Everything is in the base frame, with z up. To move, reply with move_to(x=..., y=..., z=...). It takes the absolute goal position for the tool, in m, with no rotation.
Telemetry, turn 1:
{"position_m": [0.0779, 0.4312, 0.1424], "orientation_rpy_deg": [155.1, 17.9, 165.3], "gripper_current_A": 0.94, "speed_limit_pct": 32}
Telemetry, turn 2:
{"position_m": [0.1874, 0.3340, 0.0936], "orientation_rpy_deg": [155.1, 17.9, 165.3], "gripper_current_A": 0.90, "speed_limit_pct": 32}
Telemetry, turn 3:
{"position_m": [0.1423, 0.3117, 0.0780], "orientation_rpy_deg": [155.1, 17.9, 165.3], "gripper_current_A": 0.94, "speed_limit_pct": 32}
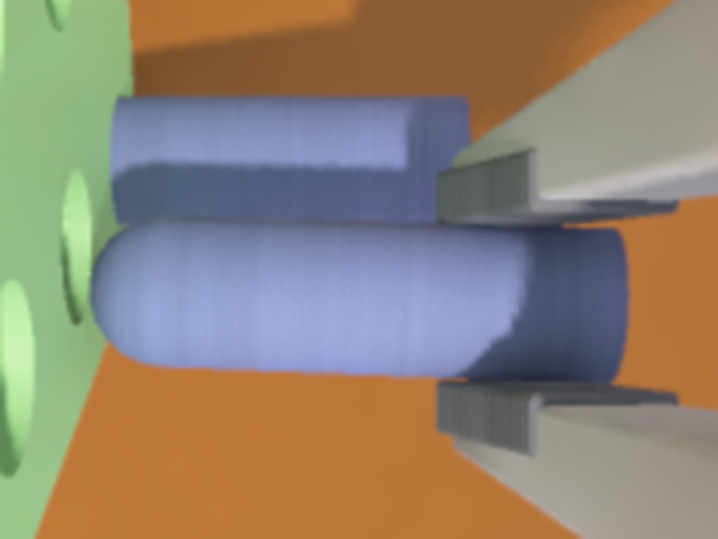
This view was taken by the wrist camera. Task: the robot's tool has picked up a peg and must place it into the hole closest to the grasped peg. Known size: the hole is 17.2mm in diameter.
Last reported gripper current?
0.94 A
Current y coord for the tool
0.3117
